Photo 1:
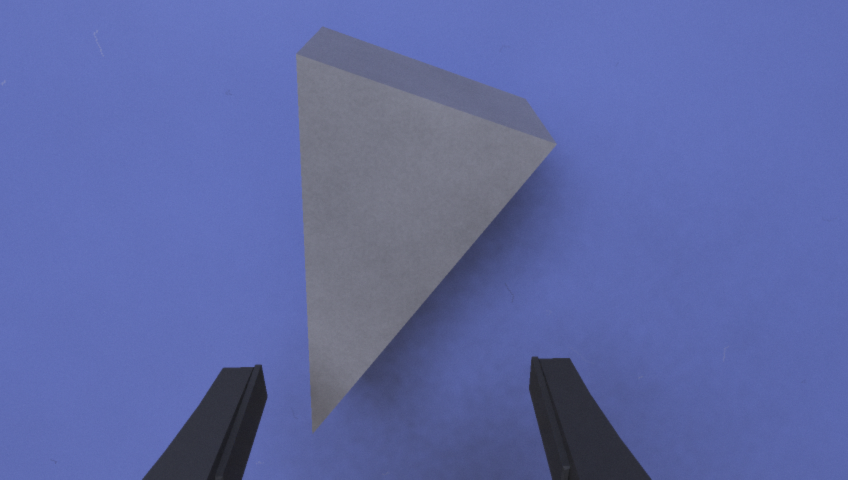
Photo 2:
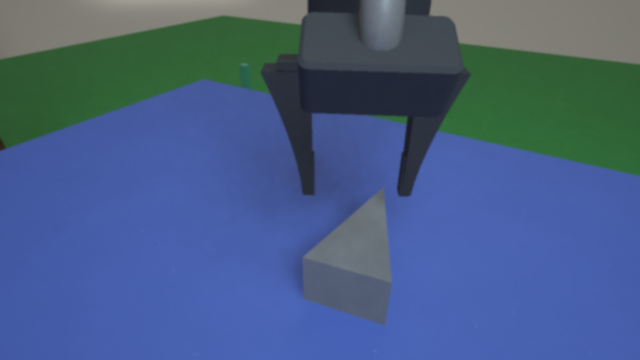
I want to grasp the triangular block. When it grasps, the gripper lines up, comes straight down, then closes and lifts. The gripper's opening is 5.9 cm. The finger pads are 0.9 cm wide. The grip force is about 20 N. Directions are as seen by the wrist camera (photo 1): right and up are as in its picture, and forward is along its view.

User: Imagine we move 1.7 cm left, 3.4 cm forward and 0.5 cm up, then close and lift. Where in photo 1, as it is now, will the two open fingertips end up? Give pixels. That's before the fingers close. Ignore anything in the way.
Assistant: [236, 333] and [446, 327]

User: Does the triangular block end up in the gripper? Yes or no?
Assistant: Yes

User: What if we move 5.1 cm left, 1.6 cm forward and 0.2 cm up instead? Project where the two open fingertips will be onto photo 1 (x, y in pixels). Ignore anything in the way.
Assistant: [78, 354] and [314, 348]
